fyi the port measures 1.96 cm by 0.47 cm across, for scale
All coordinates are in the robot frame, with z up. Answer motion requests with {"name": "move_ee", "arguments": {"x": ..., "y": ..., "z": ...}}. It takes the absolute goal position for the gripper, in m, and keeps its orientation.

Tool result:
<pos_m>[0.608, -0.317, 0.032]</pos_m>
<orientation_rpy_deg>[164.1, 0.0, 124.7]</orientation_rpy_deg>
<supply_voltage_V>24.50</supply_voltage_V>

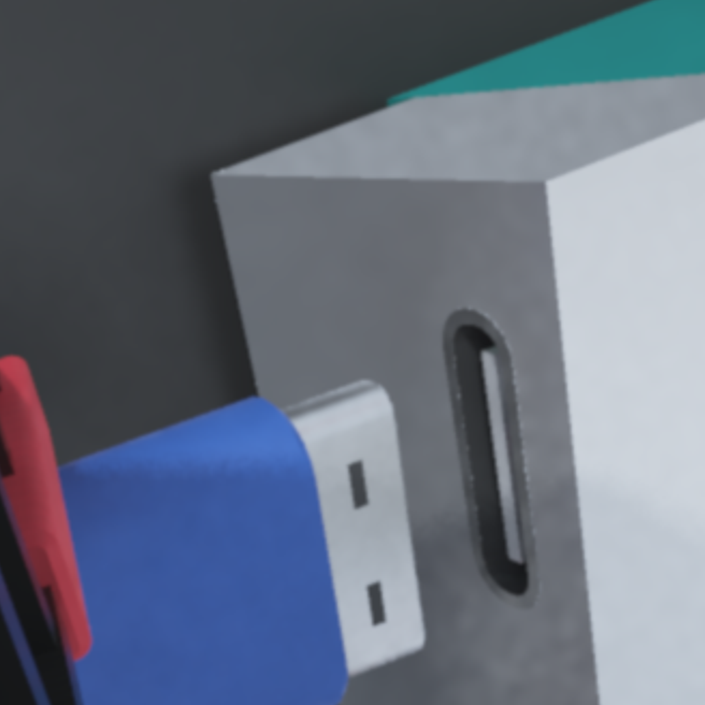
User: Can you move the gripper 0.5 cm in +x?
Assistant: {"name": "move_ee", "arguments": {"x": 0.613, "y": -0.317, "z": 0.032}}
